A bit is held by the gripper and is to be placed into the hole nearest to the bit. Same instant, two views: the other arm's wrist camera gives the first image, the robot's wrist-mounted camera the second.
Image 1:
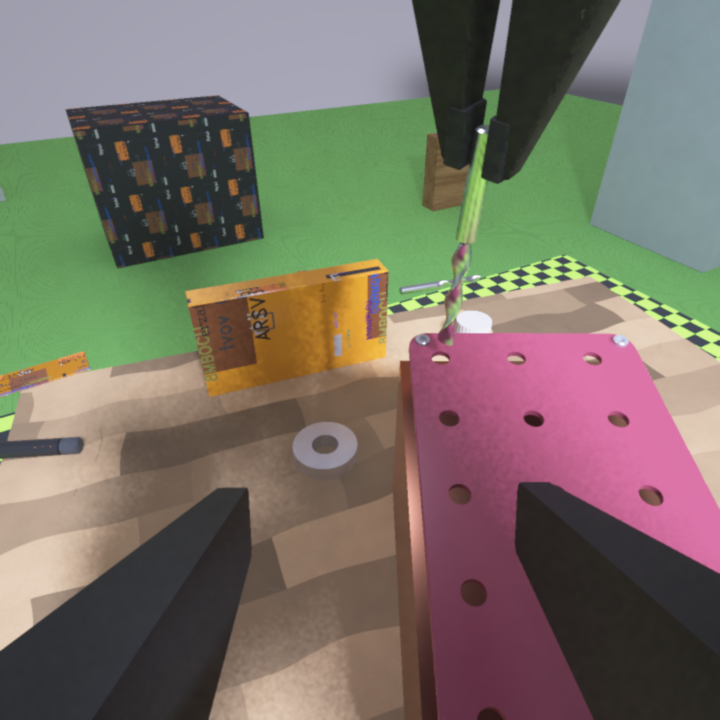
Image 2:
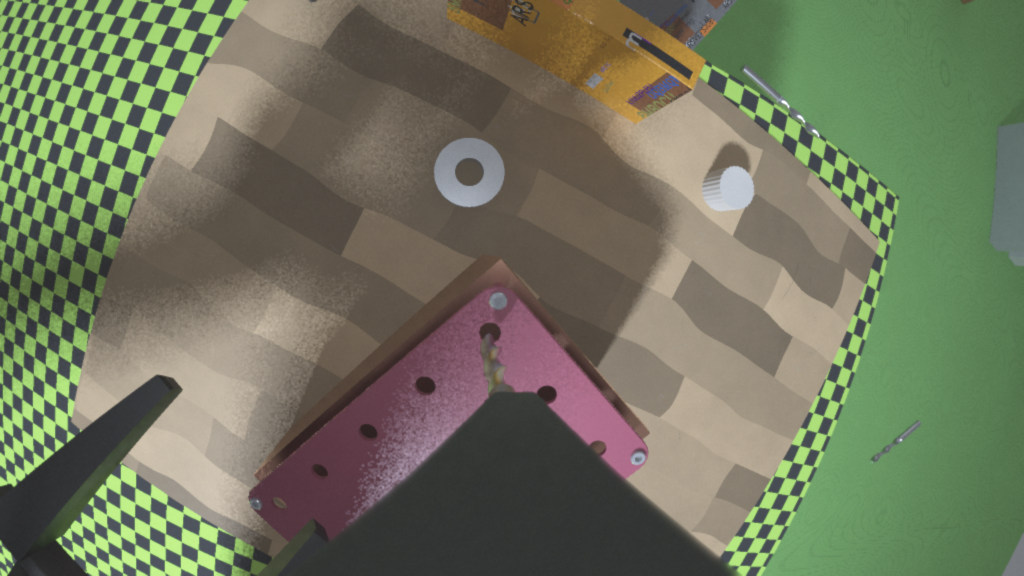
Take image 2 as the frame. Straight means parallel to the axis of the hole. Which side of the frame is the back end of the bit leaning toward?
Right
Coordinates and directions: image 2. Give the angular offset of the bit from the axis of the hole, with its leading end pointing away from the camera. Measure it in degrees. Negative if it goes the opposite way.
1
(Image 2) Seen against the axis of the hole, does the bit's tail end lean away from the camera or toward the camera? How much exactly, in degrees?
Toward, 1°
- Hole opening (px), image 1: x=440, y=357
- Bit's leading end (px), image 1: x=445, y=341
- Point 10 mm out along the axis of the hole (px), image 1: x=443, y=339
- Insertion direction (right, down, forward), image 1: [0.00, 0.70, 0.72]
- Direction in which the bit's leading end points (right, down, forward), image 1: [-0.04, 0.75, 0.66]
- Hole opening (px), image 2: x=490, y=332
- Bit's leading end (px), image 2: x=489, y=343
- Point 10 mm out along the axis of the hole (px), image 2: x=489, y=342
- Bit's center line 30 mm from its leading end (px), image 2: x=498, y=377
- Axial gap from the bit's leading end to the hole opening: 9.1 mm
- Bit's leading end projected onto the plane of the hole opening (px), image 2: x=490, y=334
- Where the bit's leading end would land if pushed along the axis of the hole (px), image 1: x=442, y=358
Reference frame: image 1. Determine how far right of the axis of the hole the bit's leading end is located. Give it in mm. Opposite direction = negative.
0.6
